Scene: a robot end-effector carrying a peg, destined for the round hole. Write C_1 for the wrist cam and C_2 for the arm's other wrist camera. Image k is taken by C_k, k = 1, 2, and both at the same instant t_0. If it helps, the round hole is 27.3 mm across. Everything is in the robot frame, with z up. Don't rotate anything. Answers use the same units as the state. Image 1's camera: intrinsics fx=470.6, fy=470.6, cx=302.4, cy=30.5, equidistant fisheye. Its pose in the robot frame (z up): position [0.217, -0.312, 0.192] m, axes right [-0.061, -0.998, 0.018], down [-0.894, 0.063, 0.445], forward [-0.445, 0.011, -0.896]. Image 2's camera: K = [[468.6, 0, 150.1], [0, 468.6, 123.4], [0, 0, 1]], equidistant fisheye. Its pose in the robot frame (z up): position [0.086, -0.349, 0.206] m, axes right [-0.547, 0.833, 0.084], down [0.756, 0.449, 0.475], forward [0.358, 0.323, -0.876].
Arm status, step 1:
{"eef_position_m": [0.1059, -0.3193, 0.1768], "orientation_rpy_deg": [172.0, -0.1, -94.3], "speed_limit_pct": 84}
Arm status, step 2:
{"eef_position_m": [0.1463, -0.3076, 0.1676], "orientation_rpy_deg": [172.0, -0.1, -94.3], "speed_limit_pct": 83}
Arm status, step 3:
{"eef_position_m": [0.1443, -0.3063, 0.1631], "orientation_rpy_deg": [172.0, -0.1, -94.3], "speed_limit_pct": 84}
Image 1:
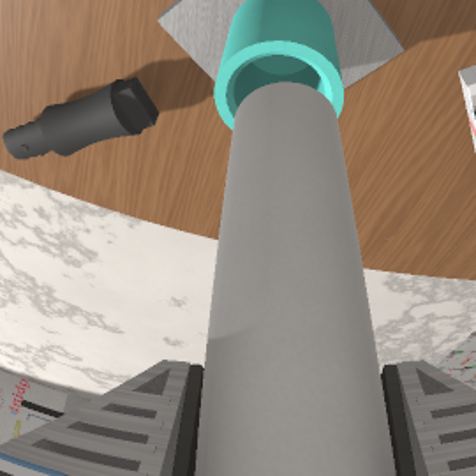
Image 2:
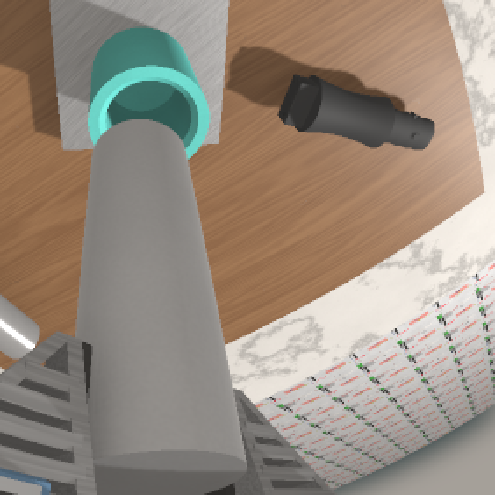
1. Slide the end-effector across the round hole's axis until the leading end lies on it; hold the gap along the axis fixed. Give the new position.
[0.1404, -0.3037, 0.1631]
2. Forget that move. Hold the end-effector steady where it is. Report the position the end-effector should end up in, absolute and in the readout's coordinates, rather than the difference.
[0.1443, -0.3063, 0.1631]
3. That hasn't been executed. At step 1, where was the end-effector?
[0.1059, -0.3193, 0.1768]
